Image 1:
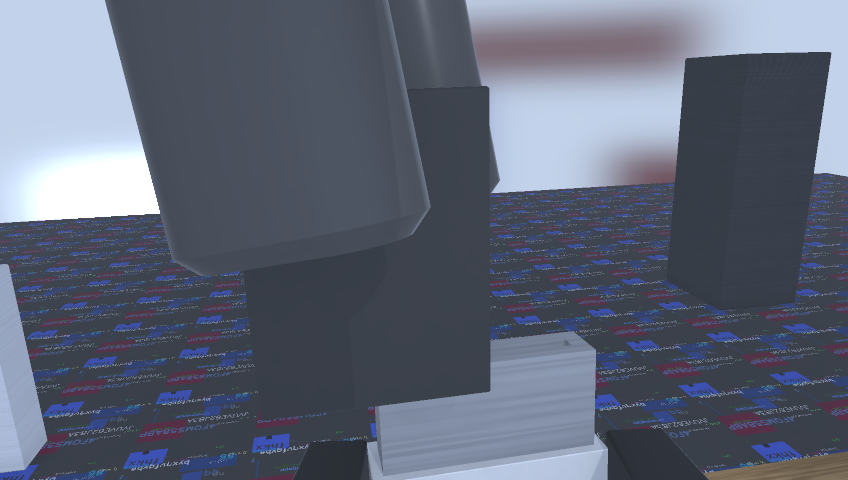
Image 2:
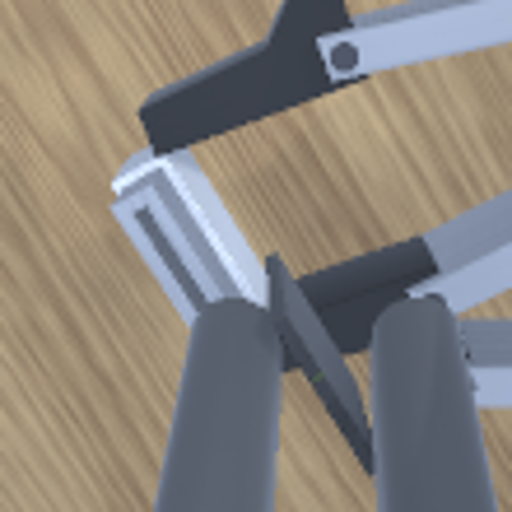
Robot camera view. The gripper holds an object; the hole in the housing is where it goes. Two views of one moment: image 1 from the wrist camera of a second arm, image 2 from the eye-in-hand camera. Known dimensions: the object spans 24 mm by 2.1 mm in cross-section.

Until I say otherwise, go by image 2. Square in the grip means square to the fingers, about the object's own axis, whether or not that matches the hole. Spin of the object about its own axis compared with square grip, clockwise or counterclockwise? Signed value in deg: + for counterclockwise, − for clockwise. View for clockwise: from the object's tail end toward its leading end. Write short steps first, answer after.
Across its leading end, its midline runs from (305, 323) to (317, 316)
Square in the fingers, that would run from (304, 320) to (317, 319)
So it's rolled about 30° counterclockwise
Answer: 30
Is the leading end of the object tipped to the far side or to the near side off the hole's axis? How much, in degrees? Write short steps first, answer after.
If it were straight, the object would be seen about 19° from end-on
It's seen about 18° from end-on
Its tail end leans 19 - 18 = 1° to the near side, so its leading end points to the far side
Answer: 1° to the far side
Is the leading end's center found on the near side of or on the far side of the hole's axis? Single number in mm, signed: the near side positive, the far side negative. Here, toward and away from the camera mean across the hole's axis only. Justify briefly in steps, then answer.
Image 2: leading end at (311, 319), hole at (183, 276)
Image 1: leading end at (378, 401), hole at (482, 352)
Let g be the gap along the axis, d the offset away from image 2's camera, and s the offset to the right in image 2
s ≈ 19.8 mm
In image 2 it looks 1.0 mm out along the axis: 0.31 g + 0.93 d - 0.18 s = 1.0
In image 1 it looks -5.1 mm out along the axis: 0.92 g + 0.14 d - 0.37 s = -5.1
Solving: g = 1.8 mm, d = 4.3 mm
Answer: -4.3
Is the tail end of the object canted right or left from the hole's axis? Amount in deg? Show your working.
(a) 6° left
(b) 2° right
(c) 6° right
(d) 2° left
Leading end at (311, 319)
30 mm back along its center line: (327, 393)
If it were straight, that would be at (316, 399)
The difference has a component of 10.6 px right
At about 7.94 px/mm, that's 10.6 / 7.94 = 1.3 mm
Its tail end leans asin(1.3 / 30) = 2° that way, so its leading end points left
Answer: b
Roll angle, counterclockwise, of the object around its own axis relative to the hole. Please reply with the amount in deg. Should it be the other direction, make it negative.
0
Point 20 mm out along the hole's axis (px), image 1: (479, 203)
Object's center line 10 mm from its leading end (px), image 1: (373, 313)
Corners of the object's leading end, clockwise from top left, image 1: (262, 411), (484, 383), (490, 392), (261, 422)
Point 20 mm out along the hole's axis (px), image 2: (170, 321)
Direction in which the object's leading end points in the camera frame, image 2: [-0.08, -0.23, 0.97]
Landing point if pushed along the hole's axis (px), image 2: (310, 316)
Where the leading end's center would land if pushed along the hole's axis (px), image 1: (379, 416)
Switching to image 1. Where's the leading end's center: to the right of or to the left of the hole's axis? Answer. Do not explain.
Left
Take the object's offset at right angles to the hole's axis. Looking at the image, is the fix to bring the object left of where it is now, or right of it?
The fix is to bring it right.
